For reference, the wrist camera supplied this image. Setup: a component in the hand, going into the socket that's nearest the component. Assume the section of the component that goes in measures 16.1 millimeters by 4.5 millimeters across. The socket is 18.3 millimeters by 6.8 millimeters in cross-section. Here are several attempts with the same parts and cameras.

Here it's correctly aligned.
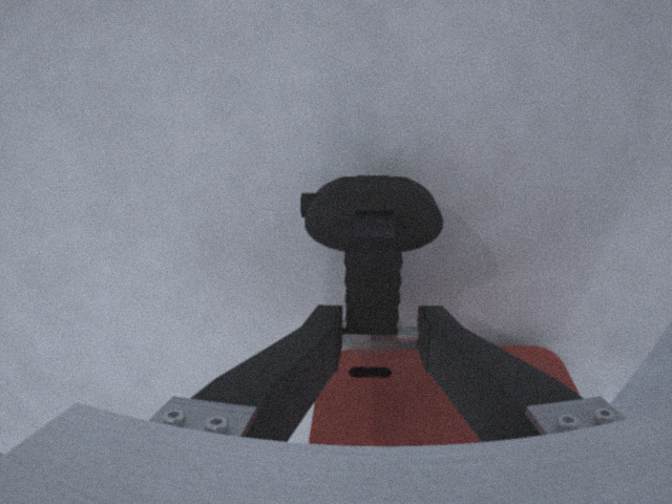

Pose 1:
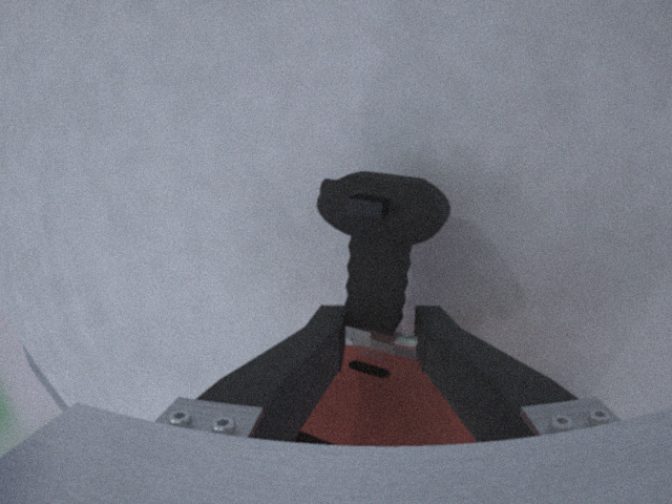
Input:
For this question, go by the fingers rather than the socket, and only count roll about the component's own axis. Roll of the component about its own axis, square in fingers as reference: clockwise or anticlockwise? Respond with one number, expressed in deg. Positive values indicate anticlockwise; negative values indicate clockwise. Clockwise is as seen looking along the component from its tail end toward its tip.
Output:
-21

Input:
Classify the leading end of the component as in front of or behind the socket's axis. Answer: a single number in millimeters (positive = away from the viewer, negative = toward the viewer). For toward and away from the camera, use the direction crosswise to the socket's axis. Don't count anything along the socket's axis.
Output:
-0.4

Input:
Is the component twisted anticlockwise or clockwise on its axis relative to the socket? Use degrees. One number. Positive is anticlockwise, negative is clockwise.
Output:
0

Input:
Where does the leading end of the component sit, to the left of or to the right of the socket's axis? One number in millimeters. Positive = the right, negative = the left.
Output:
-0.1

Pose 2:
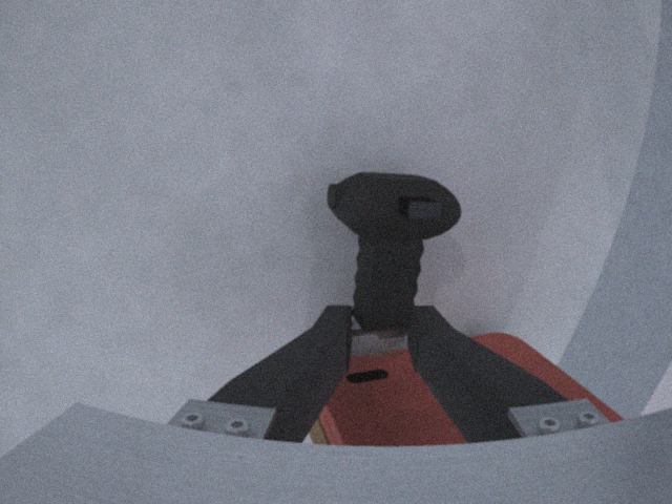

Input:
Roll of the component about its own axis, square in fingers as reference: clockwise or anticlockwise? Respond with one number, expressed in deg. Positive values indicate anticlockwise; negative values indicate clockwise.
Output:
22

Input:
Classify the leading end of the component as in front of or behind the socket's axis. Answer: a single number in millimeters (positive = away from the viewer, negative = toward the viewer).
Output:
1.6

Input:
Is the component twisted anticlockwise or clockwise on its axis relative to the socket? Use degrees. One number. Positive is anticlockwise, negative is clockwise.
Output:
-1

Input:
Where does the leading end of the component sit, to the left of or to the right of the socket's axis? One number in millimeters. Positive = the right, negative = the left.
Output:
2.1

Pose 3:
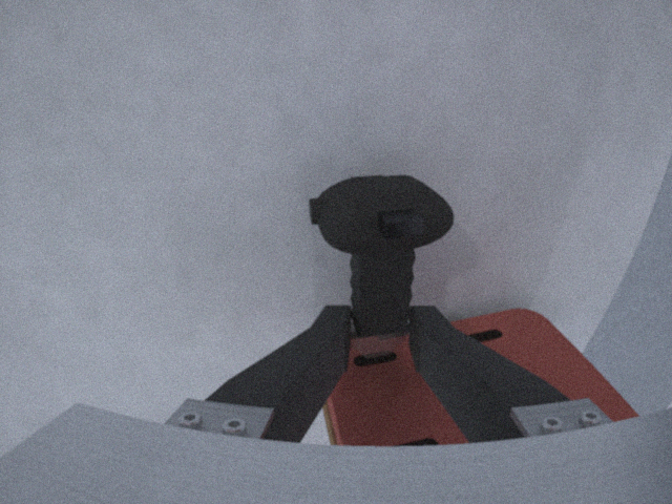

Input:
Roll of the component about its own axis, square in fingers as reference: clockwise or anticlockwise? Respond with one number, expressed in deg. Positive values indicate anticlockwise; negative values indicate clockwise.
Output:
15

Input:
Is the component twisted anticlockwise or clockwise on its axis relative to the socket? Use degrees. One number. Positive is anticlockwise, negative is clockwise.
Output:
0

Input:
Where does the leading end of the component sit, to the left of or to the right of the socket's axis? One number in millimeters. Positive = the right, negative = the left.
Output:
0.9

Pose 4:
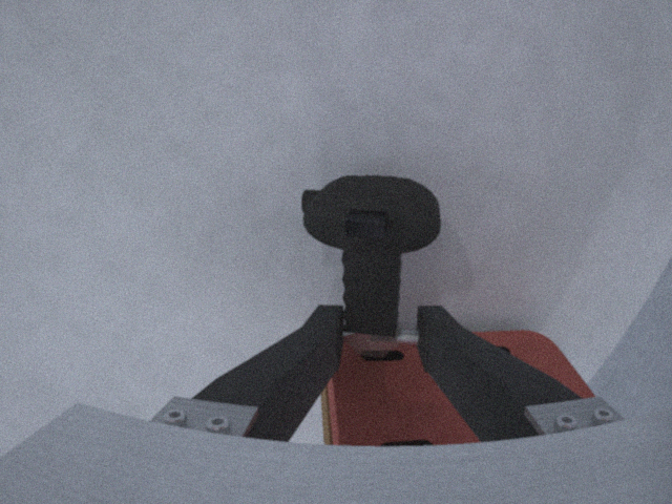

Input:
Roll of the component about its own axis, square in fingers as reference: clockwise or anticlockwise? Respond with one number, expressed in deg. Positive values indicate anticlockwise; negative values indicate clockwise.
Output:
-8

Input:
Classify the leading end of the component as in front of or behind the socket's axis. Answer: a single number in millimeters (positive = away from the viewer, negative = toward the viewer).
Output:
-1.2

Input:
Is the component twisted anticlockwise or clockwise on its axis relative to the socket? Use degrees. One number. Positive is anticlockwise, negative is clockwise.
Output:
-17

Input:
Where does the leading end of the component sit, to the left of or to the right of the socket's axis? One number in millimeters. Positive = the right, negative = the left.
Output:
-4.7

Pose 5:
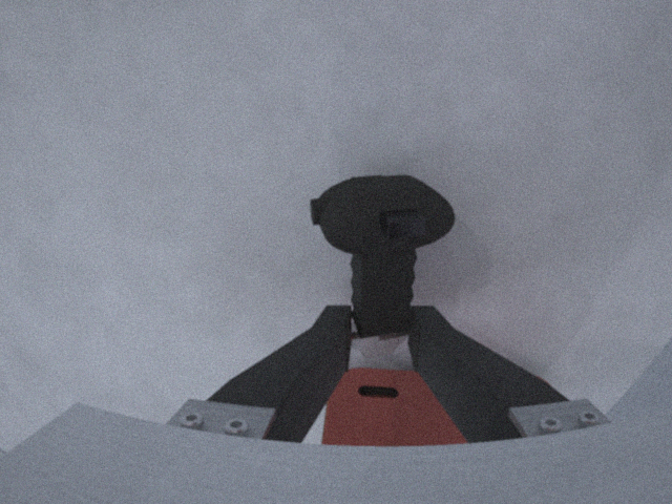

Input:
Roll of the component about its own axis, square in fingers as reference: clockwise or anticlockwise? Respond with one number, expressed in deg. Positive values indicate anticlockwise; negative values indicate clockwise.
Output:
16

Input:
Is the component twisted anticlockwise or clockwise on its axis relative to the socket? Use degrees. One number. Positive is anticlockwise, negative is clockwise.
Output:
16

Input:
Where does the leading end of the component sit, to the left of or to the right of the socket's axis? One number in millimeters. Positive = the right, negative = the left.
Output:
-2.9

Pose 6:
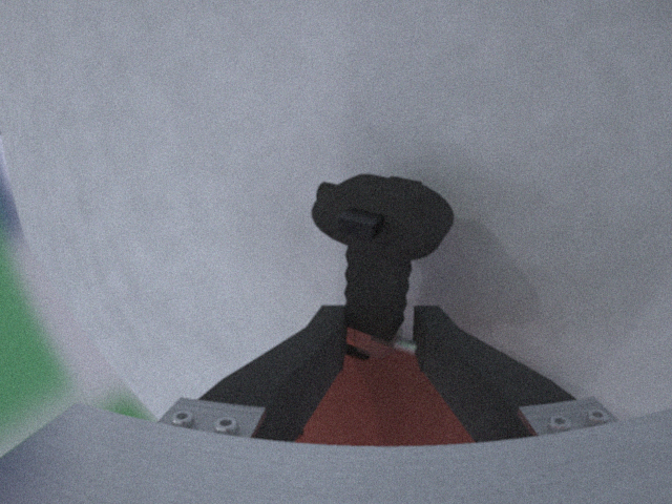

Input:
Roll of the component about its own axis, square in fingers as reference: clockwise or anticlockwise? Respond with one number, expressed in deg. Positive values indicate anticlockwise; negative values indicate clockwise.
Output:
-26

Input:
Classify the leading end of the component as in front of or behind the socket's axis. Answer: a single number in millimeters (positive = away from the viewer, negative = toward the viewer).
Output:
-5.1

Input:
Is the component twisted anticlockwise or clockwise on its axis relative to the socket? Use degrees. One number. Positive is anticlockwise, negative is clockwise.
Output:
3

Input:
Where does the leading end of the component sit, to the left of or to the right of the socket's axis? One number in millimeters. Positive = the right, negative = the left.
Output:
8.6

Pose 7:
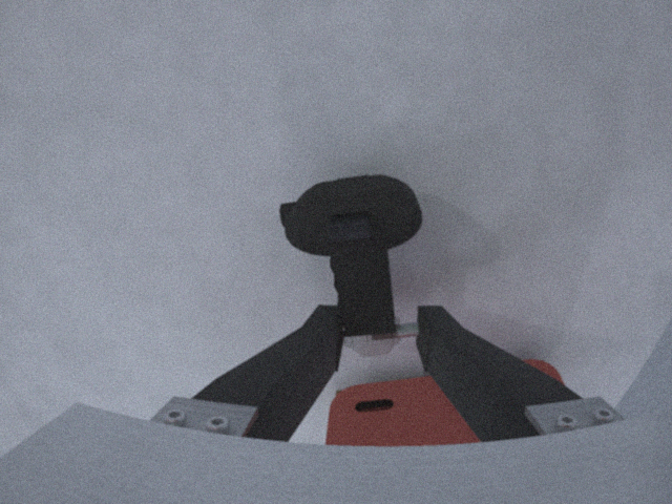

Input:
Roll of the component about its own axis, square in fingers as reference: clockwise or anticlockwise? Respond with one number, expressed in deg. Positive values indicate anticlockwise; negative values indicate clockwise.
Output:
0

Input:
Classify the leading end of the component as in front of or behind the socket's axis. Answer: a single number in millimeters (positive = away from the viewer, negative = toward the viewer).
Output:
-1.0

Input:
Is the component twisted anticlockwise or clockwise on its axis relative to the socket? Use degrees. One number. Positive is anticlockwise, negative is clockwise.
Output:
0

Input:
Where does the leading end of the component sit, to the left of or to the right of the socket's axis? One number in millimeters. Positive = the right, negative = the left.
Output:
4.9
